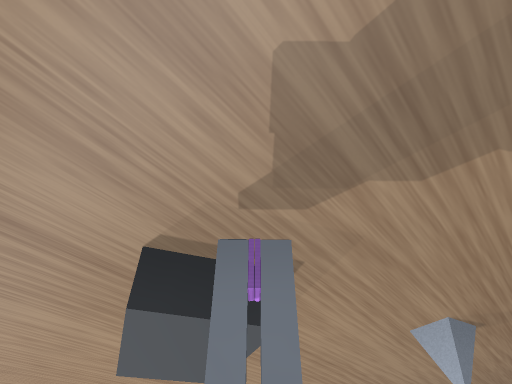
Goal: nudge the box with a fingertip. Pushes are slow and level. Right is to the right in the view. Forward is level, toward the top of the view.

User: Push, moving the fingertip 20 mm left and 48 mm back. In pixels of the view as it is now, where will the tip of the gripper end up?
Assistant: [212, 299]

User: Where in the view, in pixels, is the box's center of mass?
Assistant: [187, 329]

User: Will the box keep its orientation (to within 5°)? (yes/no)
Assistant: yes
